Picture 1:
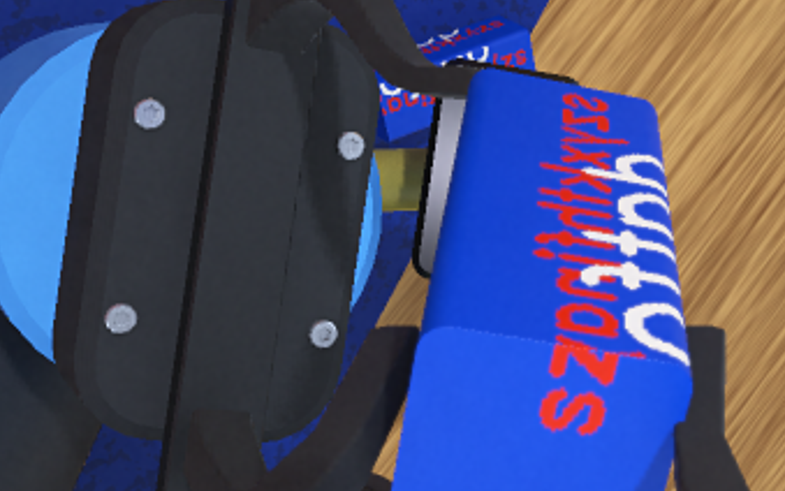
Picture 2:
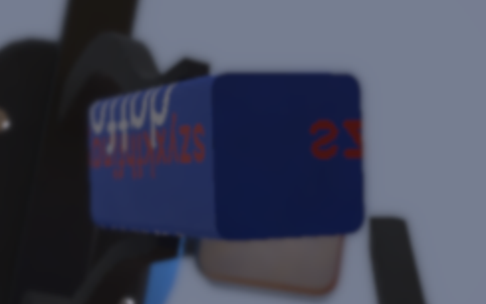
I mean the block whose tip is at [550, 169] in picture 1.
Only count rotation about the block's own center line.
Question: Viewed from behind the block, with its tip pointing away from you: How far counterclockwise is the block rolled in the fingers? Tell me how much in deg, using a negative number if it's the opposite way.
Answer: -14.4
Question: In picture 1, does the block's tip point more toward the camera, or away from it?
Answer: Away
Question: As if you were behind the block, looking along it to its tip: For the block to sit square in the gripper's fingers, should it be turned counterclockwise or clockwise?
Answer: Counterclockwise
